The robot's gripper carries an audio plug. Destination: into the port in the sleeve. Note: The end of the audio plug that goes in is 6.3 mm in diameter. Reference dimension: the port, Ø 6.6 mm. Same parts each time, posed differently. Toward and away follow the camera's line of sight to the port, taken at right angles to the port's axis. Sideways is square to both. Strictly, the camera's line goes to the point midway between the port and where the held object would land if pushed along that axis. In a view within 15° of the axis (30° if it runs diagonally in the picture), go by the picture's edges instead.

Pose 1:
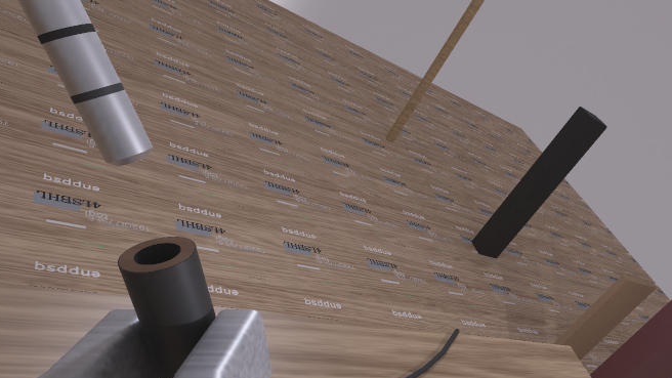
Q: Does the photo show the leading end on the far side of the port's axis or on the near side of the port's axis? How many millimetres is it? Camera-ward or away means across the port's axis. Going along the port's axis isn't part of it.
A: 1.8 mm to the far side
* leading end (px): (132, 160)
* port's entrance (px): (157, 253)
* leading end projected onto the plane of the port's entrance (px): (161, 247)

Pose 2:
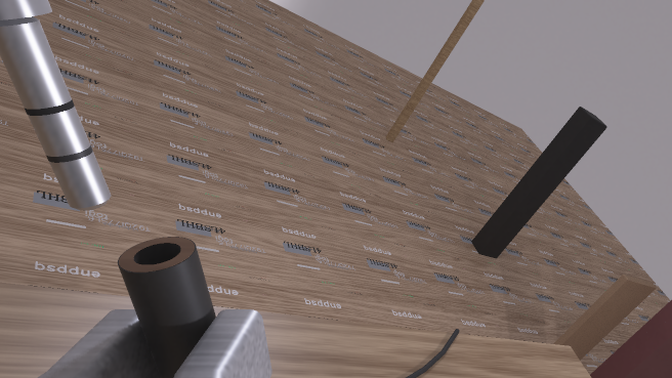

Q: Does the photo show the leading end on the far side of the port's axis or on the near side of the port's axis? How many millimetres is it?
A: 21.2 mm to the far side
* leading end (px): (92, 204)
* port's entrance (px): (157, 253)
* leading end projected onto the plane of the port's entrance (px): (95, 213)

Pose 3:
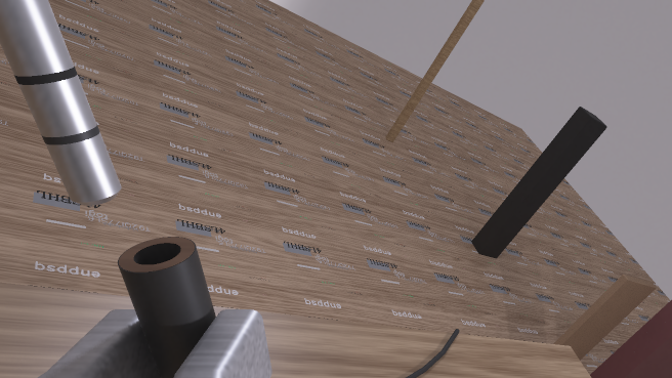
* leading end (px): (98, 198)
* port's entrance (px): (157, 253)
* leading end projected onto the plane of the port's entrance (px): (120, 258)

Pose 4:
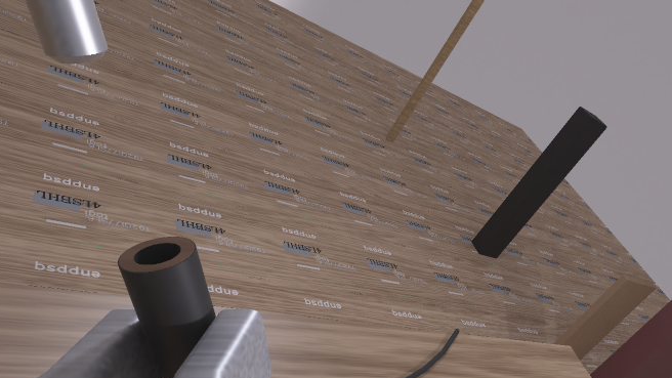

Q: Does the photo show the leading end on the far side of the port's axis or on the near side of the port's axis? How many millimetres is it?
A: 4.3 mm to the near side
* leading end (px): (79, 59)
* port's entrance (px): (157, 253)
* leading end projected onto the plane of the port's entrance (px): (151, 269)

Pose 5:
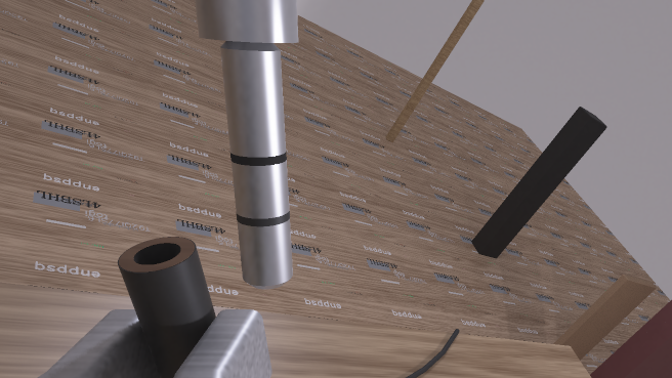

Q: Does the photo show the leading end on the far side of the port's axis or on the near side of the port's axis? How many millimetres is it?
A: 18.7 mm to the near side
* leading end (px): (268, 281)
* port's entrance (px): (157, 253)
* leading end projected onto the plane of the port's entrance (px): (270, 293)

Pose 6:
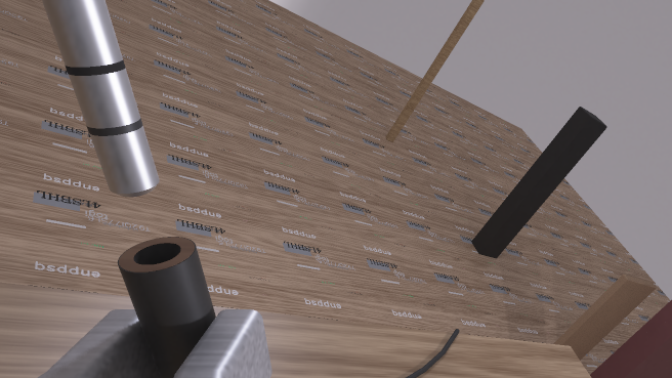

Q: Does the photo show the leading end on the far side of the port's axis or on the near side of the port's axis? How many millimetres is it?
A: 0.0 mm
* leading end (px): (136, 190)
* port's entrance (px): (157, 253)
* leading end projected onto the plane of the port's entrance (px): (157, 253)

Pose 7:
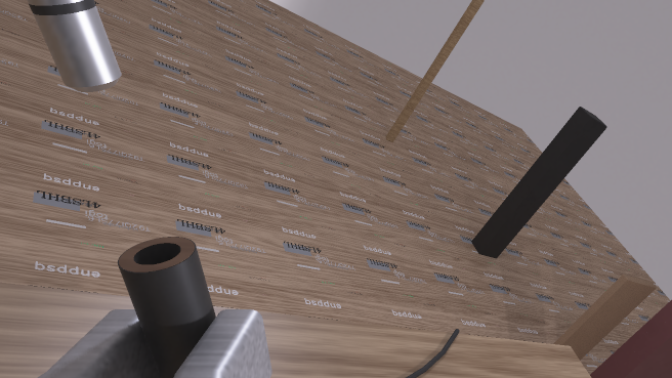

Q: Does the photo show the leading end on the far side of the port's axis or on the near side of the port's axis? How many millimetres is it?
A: 1.6 mm to the near side
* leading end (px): (96, 85)
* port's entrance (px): (157, 253)
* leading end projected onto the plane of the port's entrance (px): (154, 259)
